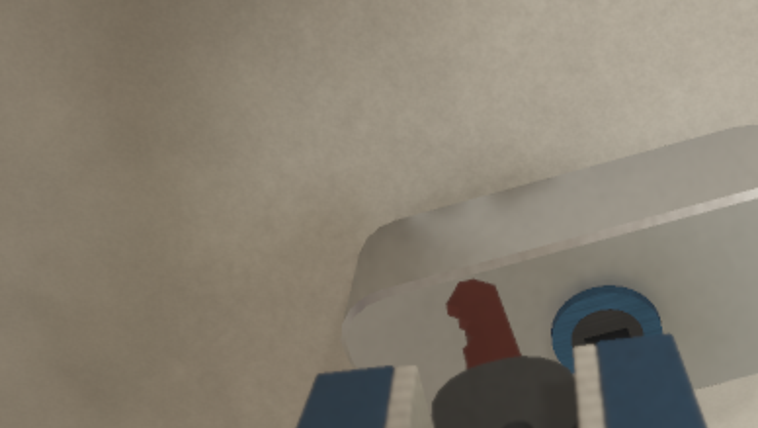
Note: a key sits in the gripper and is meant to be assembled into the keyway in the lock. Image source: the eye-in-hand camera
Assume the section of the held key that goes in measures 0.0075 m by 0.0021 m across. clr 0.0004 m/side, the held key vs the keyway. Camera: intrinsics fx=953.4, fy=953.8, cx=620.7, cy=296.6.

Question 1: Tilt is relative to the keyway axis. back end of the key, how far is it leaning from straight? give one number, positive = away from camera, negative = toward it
-3°
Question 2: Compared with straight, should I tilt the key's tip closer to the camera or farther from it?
Closer to the camera.
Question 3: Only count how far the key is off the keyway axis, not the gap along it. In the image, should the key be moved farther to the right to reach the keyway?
Yes
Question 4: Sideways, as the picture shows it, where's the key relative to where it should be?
Too far left
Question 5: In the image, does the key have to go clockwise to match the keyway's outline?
No.
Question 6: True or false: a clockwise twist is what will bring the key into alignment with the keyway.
False
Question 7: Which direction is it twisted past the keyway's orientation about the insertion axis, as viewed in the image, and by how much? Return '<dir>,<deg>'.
clockwise,10
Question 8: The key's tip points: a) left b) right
a
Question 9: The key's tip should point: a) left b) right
b
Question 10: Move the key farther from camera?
Yes
